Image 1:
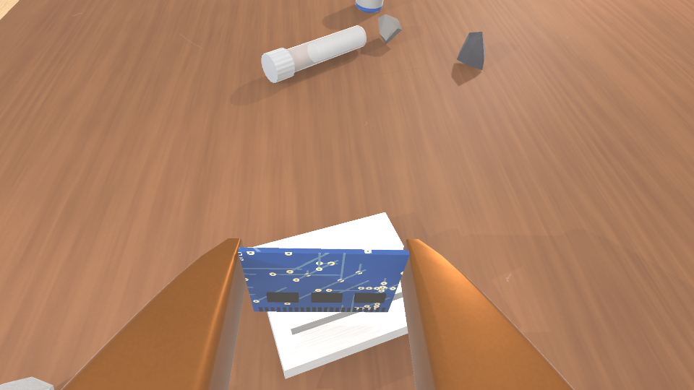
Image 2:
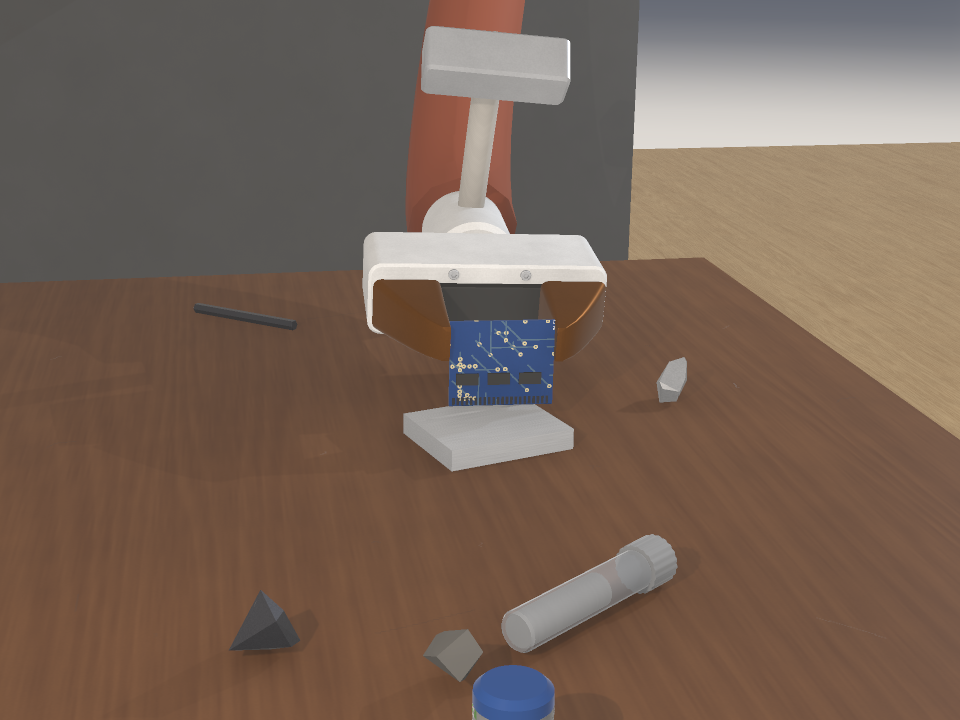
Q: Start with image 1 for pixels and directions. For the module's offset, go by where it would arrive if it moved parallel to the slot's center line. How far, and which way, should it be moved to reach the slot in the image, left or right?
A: 11.6 mm right
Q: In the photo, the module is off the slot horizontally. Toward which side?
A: The left side
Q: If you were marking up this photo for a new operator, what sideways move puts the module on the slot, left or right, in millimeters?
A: Right, 11.6 mm
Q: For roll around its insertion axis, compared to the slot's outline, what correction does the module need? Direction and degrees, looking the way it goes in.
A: Counterclockwise 20°
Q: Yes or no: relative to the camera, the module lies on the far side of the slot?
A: No
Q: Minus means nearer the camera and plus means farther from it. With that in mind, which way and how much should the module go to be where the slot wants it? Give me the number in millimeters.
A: +3.1 mm
